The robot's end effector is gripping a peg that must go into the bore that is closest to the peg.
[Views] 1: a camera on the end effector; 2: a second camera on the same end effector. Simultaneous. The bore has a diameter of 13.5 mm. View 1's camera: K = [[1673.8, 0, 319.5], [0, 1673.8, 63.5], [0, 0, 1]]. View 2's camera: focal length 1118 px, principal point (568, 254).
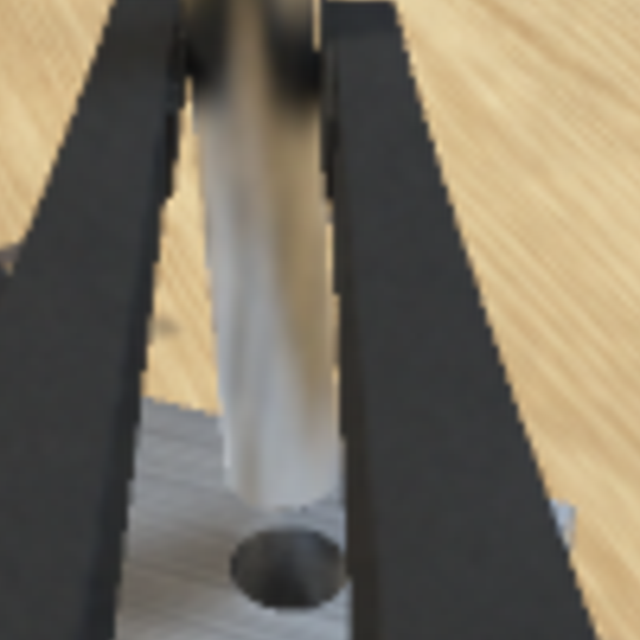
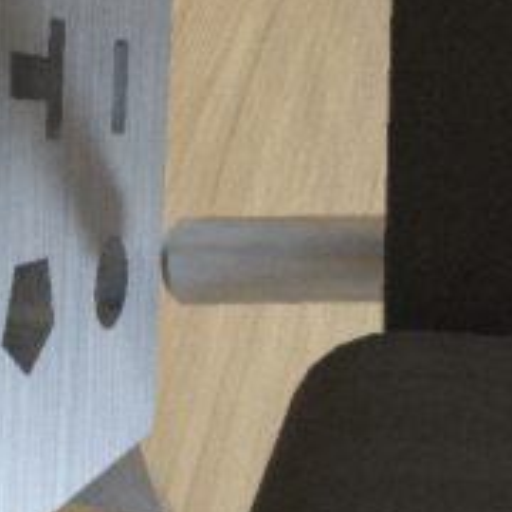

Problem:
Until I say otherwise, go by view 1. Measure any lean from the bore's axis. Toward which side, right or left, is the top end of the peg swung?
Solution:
left

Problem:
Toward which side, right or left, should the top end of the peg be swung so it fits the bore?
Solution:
right

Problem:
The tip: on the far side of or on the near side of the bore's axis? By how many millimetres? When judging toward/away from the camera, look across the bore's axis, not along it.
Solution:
6.6 mm to the far side

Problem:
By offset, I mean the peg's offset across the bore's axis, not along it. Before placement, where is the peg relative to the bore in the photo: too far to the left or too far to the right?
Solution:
It's too far to the left.

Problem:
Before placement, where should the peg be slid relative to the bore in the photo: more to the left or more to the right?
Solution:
It should be slid more to the right.
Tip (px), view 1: (285, 481)
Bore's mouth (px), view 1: (289, 567)
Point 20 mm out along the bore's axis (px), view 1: (297, 424)
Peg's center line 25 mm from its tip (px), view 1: (271, 297)
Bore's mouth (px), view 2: (111, 283)
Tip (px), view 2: (172, 261)
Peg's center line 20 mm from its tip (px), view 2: (306, 259)
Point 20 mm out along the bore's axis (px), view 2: (252, 293)
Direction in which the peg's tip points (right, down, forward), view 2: [-1.00, 0.02, -0.02]
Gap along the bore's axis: 6.7 mm
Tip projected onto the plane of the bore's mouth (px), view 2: (127, 258)
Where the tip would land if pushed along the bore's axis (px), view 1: (283, 526)
